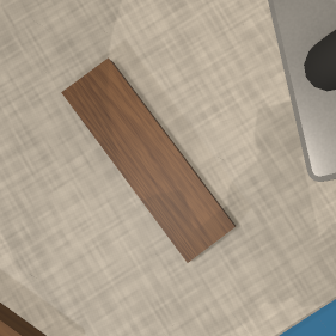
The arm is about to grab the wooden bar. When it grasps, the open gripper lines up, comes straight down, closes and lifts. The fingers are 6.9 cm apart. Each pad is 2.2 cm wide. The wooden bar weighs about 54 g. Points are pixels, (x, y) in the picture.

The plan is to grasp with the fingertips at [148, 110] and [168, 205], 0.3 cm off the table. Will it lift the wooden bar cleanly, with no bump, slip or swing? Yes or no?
No
